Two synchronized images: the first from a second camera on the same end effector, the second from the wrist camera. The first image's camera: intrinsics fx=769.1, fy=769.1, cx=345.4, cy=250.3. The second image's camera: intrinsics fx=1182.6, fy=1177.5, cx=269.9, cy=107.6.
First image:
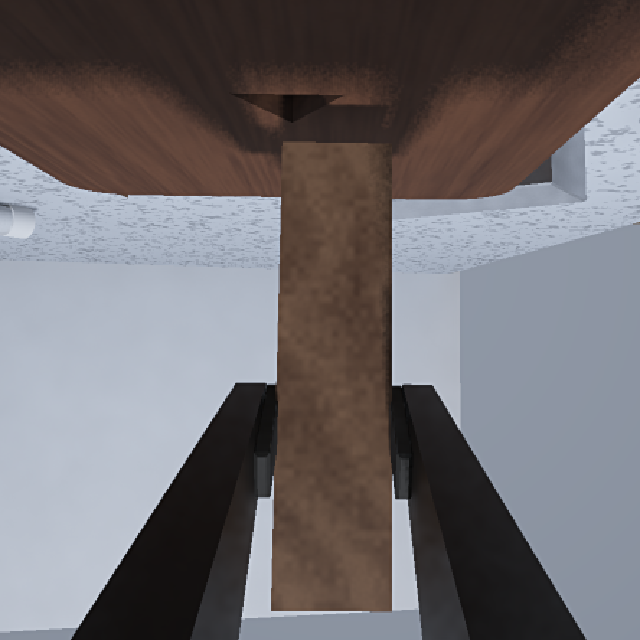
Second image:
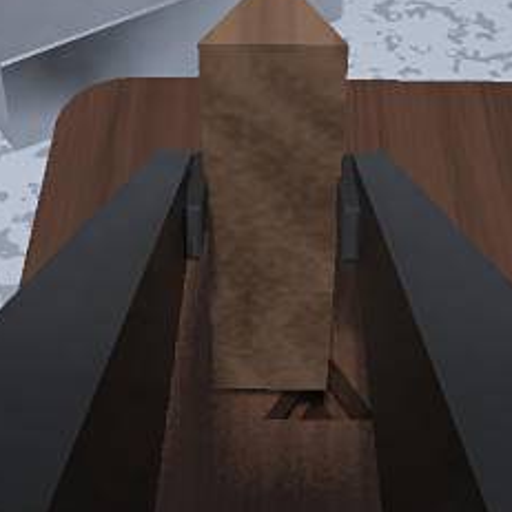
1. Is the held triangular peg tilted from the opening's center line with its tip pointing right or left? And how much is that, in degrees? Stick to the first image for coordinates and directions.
0°

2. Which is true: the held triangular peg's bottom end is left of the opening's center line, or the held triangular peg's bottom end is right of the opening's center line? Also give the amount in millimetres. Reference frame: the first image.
7.7 mm right

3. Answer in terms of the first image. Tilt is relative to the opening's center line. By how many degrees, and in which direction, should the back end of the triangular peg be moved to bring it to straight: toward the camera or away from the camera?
2°, away from the camera

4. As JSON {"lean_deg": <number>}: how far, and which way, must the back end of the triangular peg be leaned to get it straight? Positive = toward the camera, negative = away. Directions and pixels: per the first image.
{"lean_deg": -2}
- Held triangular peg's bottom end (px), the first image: [337, 151]
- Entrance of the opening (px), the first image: [288, 104]
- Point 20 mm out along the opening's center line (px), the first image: [286, 230]
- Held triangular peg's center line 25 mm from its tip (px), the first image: [335, 311]
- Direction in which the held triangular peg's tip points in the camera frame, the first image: [0.01, -0.99, 0.17]
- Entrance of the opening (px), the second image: [320, 392]
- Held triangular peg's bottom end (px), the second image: [270, 361]
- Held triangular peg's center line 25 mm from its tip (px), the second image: [271, 254]
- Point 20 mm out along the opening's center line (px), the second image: [325, 308]
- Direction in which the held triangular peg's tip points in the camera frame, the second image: [0.00, 0.73, 0.68]
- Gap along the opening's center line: 7.5 mm
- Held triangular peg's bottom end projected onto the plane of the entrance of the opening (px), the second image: [270, 391]
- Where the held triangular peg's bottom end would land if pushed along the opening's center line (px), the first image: [337, 105]
